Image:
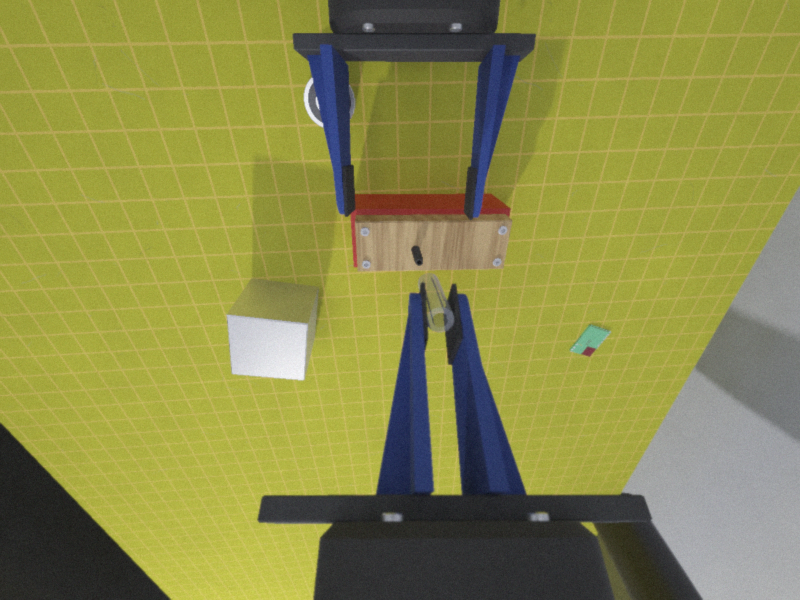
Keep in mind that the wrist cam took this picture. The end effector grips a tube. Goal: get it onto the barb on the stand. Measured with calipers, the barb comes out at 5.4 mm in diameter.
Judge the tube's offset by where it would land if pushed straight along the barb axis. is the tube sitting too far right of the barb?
yes
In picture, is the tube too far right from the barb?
Yes
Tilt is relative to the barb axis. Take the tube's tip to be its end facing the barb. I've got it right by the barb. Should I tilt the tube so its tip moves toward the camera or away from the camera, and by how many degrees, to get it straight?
Tip toward the camera, 9°
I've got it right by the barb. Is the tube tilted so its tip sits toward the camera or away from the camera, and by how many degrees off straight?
Tip away from the camera, 9°
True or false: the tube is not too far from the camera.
True
